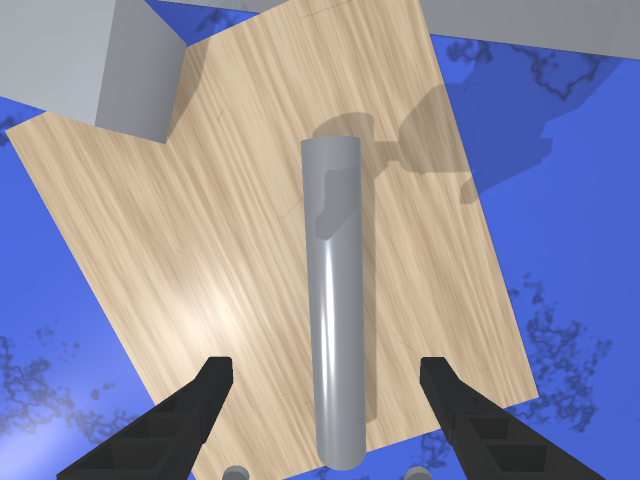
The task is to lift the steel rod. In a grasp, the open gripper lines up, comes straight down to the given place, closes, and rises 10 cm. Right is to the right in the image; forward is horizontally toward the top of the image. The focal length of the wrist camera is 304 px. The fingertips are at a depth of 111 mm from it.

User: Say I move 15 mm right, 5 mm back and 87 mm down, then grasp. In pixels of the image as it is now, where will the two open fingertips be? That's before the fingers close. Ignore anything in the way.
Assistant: (295, 297) and (400, 296)

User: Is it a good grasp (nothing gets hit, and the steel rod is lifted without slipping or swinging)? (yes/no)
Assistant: no
